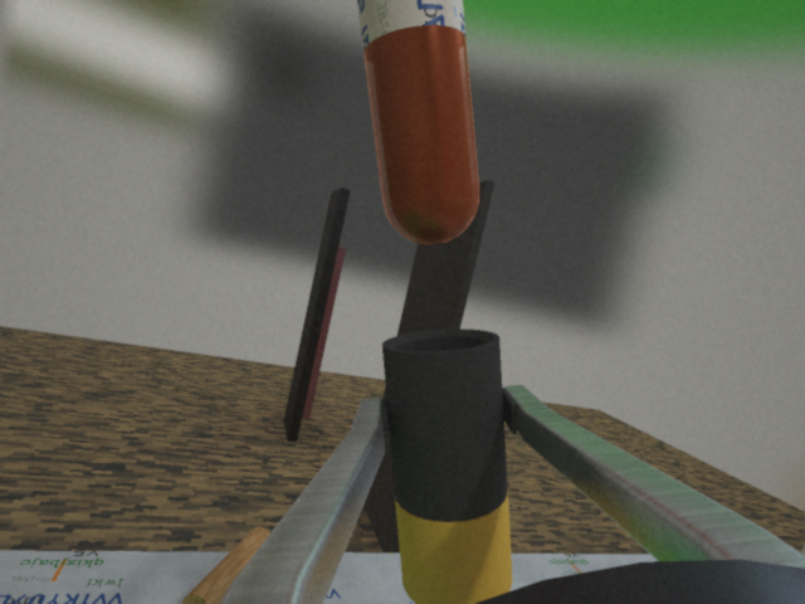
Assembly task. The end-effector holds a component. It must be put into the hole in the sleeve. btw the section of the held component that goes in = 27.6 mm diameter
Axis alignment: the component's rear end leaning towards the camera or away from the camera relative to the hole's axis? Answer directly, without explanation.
Towards

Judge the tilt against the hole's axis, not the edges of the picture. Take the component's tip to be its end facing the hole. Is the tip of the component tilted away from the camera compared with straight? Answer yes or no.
yes

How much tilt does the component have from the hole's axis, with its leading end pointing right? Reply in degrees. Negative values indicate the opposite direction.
2

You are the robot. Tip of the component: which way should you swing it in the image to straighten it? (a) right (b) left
b
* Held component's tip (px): [435, 243]
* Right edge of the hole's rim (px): [486, 336]
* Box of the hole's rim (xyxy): [394, 330, 487, 350]
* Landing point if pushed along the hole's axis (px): [442, 341]
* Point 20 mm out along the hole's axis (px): [435, 273]
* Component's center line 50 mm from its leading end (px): [415, 58]

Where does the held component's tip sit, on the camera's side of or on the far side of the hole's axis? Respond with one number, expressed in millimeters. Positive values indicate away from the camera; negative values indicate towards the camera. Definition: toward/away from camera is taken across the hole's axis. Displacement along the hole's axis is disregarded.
-3.0

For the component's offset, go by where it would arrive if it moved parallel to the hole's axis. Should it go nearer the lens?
No
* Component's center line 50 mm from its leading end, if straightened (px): [423, 60]
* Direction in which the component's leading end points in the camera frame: [0.12, 0.98, 0.17]
